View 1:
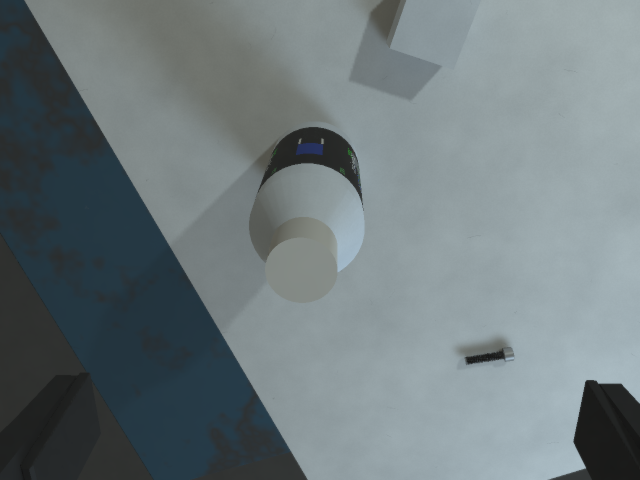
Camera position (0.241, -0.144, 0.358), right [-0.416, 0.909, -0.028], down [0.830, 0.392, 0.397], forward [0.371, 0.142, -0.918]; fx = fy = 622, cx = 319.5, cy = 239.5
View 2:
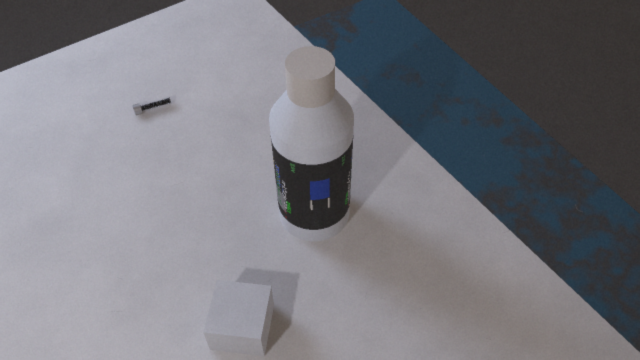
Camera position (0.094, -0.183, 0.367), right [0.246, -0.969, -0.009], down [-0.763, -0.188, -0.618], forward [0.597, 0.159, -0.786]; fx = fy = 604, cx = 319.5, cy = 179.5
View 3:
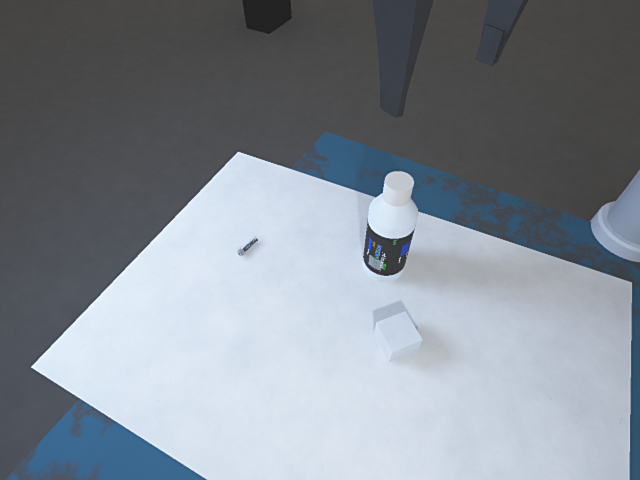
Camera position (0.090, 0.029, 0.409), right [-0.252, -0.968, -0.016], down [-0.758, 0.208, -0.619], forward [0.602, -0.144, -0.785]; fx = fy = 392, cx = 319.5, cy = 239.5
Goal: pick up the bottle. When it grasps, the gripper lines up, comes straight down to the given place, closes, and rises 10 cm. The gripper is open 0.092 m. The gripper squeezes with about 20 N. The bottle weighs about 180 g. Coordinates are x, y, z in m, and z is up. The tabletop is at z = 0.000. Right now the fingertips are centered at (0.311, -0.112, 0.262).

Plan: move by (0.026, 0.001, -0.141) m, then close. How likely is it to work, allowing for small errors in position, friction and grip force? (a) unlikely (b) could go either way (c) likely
c

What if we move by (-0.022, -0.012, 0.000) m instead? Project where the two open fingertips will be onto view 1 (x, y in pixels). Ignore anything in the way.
(67, 289) and (592, 296)

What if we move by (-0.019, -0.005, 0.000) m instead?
(98, 315) and (614, 322)

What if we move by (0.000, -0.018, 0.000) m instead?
(4, 368) and (495, 376)
